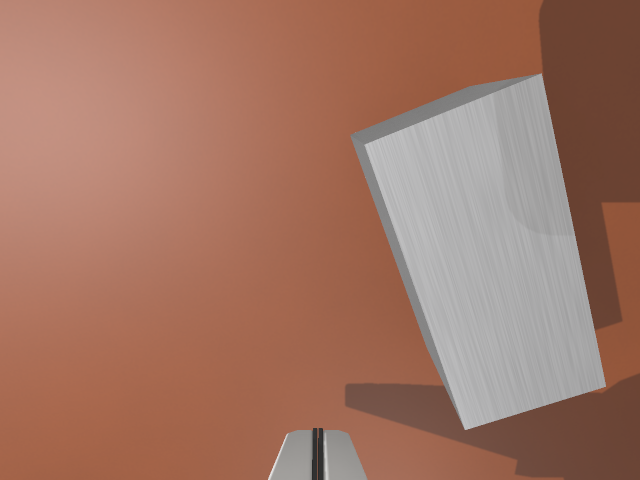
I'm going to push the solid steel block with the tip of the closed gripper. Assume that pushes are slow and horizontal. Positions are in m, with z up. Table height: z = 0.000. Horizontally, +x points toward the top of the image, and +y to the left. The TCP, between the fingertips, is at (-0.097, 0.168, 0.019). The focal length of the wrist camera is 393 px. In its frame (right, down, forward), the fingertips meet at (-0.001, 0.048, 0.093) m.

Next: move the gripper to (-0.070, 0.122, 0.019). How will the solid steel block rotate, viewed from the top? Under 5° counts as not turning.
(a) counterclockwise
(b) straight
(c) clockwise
a

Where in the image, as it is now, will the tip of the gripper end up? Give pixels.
(533, 339)

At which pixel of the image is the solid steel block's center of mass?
(467, 250)
